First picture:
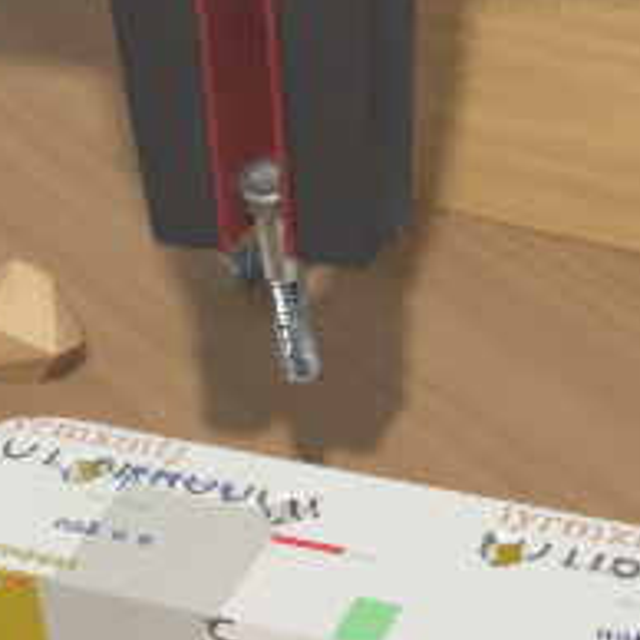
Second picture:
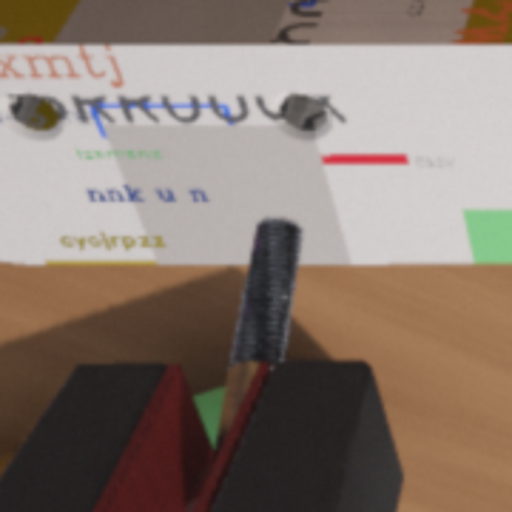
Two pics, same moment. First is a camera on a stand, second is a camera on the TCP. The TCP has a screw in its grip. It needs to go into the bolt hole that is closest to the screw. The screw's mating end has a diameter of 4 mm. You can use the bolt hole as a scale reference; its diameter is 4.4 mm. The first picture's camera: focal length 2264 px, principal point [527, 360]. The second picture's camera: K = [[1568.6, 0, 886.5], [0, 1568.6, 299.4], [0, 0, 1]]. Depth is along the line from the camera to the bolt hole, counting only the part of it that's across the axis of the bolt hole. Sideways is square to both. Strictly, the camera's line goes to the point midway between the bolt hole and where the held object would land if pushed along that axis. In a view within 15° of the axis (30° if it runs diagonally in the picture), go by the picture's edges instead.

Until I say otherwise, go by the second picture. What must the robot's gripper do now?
Tilt the screw's tail end 9° to the left and 10° nearer to the camera, pivoting on its leading end. Shift the screw 2 mm to the left and 3 mm further from the camera. Then guide it straight in.
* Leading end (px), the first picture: [301, 368]
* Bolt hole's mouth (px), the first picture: [285, 507]
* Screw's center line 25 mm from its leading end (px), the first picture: [270, 192]
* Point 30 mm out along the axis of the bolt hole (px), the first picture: [260, 272]
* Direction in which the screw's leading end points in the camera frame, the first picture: [0.05, 0.68, 0.73]
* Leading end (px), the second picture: [280, 229]
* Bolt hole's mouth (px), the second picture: [301, 116]
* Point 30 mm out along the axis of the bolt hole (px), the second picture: [209, 339]
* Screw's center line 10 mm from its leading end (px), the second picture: [262, 327]
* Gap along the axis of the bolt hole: 18 mm
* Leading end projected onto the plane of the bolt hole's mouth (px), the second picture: [329, 104]
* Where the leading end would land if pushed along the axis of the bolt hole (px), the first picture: [315, 504]
